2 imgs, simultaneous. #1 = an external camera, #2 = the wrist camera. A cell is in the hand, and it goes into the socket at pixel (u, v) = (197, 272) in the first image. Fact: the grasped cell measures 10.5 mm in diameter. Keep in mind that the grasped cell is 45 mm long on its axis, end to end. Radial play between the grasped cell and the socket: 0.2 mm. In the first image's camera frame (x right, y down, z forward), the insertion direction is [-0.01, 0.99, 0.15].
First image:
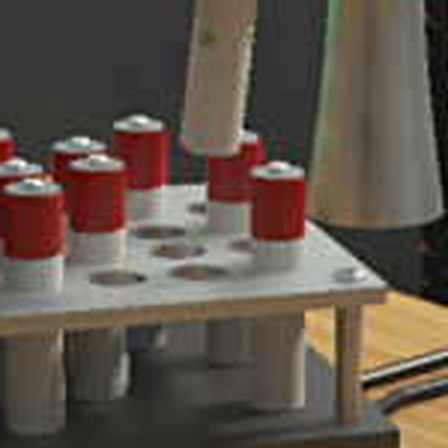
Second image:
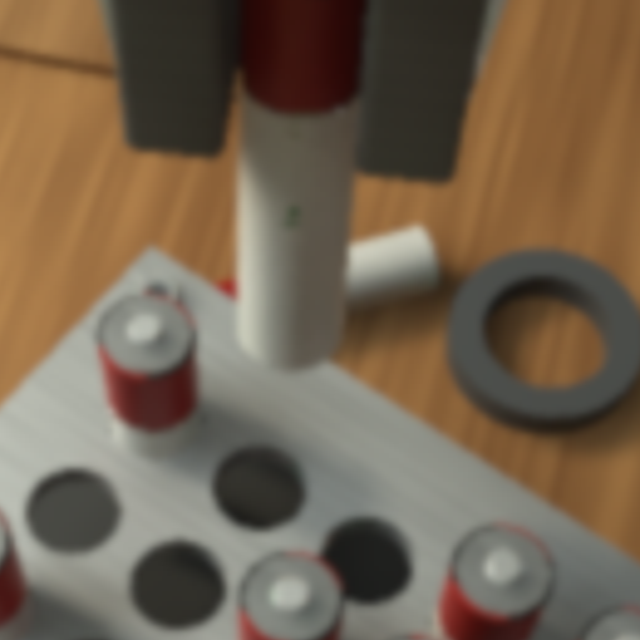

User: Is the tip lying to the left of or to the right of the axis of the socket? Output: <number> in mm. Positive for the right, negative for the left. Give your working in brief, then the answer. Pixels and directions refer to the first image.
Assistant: Tip at (209, 147), socket at (197, 272)
Gap along the axis ≈ 24.4 mm
Pushed straight in, it lands at (209, 280)
Its miss has a component of 11.8 px to the right
Scale that way ≈ 5.55 px/mm
Offset = 11.8 / 5.55 = 2.1 mm
=> 2.1

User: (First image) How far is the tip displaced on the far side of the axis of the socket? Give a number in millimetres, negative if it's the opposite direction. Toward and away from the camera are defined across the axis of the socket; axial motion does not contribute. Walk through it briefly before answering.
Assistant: The first image: tip at (209, 147), socket at (197, 272)
The second image: tip at (290, 333), socket at (259, 487)
Let g be the gap along the axis, d the offset away from the first image's camera, and s the offset to the right in the first image
s ≈ 2.1 mm
In the first image it looks 22.1 mm out along the axis: 0.96 g + 0.26 d = 22.1
In the second image it looks 2.8 mm across the axis (right is positive): -0.78 d - 0.63 s = 2.8
Solving: g = 24.5 mm, d = -5.3 mm
=> -5.3

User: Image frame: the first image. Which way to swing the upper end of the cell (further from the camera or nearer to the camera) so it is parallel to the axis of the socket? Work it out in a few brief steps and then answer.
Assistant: If it were straight, the cell would be seen about 77° from end-on
It's seen about 72° from end-on
Its upper end leans 77 - 72 = 5° nearer to the camera, so its tip points further from the camera
=> Further

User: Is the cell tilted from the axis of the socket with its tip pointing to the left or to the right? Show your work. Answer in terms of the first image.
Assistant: Tip at (209, 147)
20 mm back along its center line: (222, 40)
If it were straight, that would be at (209, 37)
The difference has a component of 12.4 px to the right
At about 5.66 px/mm, that's 12.4 / 5.66 = 2.2 mm
Its upper end leans asin(2.2 / 20) = 6° that way, so its tip points to the left
=> Left

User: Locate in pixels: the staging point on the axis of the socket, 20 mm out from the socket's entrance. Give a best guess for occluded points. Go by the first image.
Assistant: (197, 164)

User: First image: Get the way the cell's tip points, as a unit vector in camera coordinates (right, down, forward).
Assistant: [-0.13, 0.96, 0.24]

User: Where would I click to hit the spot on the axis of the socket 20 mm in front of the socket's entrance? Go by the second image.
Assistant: (261, 398)

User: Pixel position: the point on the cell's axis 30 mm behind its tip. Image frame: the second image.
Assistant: (300, 93)

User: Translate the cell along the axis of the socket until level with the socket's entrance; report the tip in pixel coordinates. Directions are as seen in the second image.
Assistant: (285, 449)

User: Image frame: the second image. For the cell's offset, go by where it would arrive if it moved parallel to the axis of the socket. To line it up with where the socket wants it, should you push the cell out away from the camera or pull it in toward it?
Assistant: Pull in

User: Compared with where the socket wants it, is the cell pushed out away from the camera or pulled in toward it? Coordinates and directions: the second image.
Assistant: Pushed out
